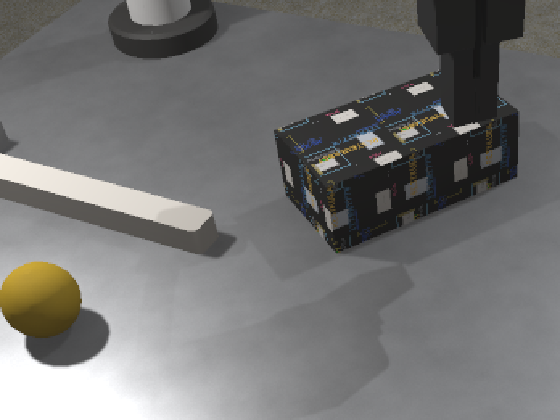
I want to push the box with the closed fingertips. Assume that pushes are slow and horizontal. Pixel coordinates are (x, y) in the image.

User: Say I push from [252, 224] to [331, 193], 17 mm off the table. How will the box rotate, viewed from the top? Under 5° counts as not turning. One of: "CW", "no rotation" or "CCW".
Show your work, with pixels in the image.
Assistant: In the image, it goes mostly right.
The center of mass is at [399, 154]. Projected to the push's height, it's at [400, 165].
The push's line passes through the center of mass.
Pushing right, through the center of mass, slides it with almost no turn.
Answer: no rotation
